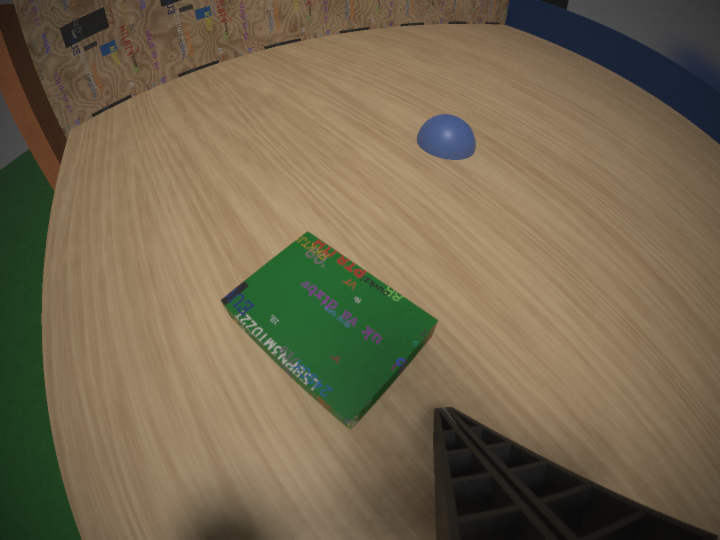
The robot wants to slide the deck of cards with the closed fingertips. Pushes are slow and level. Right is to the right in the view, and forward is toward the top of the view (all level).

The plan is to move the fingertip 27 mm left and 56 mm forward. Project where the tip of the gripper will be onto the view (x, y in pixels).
[377, 315]

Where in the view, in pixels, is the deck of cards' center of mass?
[325, 320]

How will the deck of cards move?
It slides, and turns counterclockwise by about 25° (seen from above).
